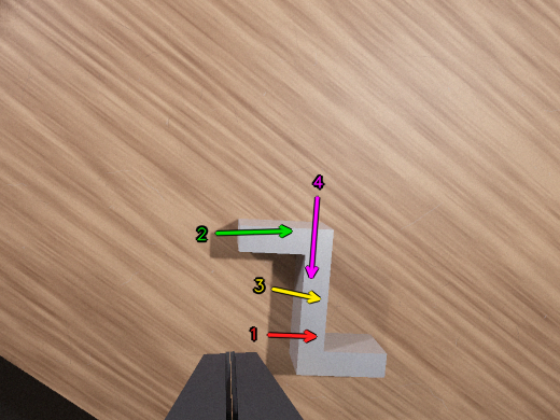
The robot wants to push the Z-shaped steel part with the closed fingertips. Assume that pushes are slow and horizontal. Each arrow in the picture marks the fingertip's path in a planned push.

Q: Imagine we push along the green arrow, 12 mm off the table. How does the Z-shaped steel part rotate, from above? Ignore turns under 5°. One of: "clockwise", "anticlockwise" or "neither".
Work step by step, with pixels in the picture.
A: The push goes from (217, 233) to (289, 231).
In the picture, it goes mostly right.
The center of mass is at (309, 296).
The push's line passes above the center of mass.
Pushing right, above the center of mass, turns it clockwise.
Answer: clockwise
